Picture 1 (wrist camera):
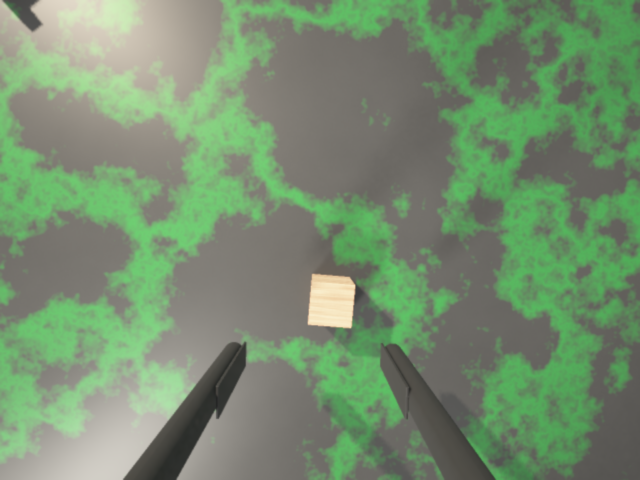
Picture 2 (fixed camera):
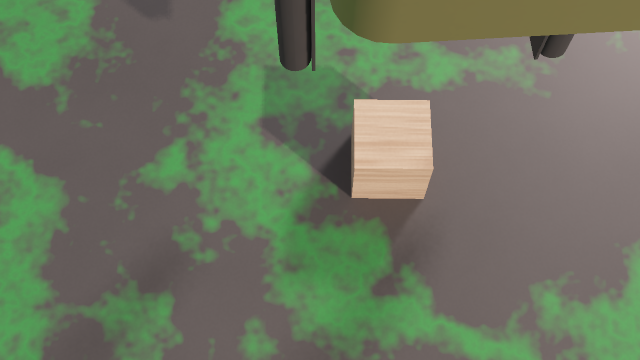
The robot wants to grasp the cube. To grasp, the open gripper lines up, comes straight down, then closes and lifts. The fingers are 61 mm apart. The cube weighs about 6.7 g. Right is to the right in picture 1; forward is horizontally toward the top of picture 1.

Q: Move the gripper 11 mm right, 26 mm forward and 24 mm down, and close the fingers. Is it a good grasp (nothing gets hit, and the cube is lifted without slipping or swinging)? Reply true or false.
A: true
